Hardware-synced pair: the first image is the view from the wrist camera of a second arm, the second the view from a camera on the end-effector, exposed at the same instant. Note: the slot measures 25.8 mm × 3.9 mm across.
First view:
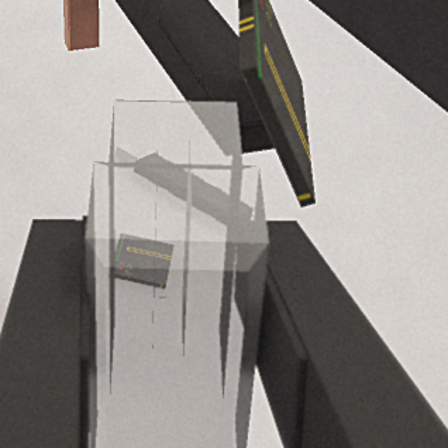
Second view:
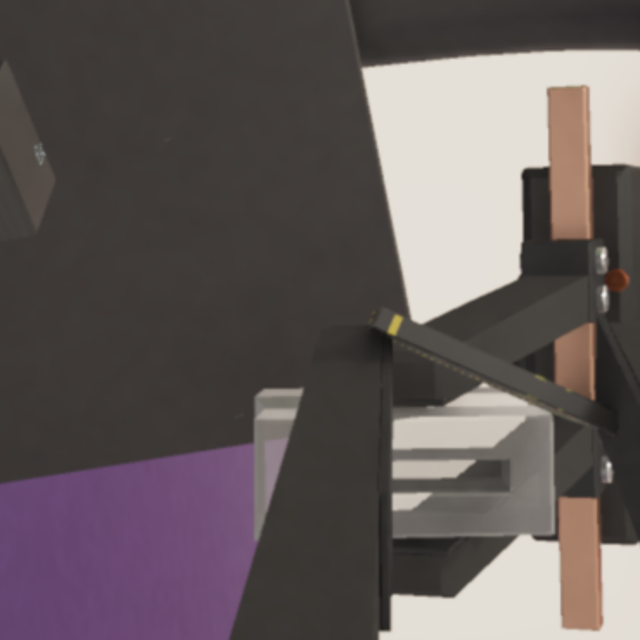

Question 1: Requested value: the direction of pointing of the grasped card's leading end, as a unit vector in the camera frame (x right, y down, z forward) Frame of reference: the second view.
[-0.08, 0.08, 0.99]
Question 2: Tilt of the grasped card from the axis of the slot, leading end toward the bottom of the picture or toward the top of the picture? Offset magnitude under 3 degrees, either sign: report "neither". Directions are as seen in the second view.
neither
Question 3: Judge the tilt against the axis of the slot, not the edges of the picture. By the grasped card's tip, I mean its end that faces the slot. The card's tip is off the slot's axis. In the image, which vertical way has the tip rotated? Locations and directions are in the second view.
Down
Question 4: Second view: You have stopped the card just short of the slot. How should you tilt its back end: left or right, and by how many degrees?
Left, 2°
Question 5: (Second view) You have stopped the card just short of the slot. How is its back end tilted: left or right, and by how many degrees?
Right, 2°
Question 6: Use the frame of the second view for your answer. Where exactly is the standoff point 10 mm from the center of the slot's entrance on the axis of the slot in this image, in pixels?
(405, 490)
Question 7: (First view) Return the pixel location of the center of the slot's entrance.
(170, 220)
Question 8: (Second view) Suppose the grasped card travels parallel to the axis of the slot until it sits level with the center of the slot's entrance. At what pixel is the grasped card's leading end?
(459, 360)
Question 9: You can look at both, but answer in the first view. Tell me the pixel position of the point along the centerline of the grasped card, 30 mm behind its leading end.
(271, 28)
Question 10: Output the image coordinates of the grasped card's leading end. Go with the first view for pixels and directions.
(279, 140)
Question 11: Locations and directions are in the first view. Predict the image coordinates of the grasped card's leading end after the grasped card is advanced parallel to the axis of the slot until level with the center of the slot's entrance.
(285, 180)
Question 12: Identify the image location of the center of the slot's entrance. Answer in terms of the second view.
(404, 477)
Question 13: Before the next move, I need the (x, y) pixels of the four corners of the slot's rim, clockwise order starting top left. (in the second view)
(297, 463), (510, 460), (511, 492), (298, 495)
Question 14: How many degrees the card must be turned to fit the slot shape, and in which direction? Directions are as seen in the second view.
25° counterclockwise
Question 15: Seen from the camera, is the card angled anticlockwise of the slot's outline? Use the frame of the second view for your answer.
No
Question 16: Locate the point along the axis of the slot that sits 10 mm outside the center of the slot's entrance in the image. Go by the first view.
(170, 176)
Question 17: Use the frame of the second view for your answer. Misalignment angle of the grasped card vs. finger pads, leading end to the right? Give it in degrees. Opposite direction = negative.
-3
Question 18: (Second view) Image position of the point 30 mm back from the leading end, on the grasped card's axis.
(496, 370)
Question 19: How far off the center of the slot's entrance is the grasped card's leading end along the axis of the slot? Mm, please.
9 mm
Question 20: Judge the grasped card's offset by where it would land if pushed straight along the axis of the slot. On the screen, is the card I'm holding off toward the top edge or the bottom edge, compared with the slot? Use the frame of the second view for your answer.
top
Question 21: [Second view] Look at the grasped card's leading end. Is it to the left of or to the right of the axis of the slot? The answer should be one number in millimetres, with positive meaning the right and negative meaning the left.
7
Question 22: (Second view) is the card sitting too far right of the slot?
yes
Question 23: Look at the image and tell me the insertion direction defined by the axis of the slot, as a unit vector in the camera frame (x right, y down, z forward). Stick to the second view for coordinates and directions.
[-0.04, 0.04, 1.00]
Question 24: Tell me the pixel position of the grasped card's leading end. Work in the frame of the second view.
(463, 364)
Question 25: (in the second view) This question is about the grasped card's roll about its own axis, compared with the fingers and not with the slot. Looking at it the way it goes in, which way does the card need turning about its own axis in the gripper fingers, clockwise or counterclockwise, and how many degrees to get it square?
24° counterclockwise
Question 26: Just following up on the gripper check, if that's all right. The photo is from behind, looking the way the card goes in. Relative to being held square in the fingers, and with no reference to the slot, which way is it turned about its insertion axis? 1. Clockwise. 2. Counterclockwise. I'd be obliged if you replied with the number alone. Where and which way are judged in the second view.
1
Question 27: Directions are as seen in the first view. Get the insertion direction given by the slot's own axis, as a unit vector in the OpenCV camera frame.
[-0.05, 0.57, -0.82]
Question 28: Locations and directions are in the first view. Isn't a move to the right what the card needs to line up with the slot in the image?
No
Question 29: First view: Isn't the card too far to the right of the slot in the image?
Yes
